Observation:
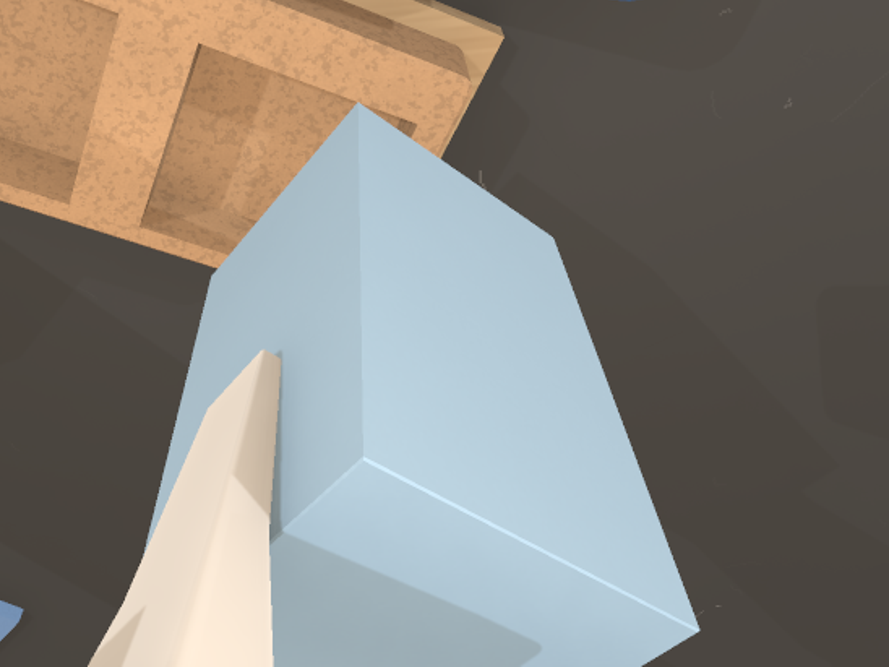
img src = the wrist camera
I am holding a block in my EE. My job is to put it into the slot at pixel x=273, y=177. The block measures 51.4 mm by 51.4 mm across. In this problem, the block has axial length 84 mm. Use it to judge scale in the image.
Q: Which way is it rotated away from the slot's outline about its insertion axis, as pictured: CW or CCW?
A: CW

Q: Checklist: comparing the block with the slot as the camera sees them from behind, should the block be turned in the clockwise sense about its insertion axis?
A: No

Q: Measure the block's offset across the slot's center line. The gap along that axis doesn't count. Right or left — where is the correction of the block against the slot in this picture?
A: Left

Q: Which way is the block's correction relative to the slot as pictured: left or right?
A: Left
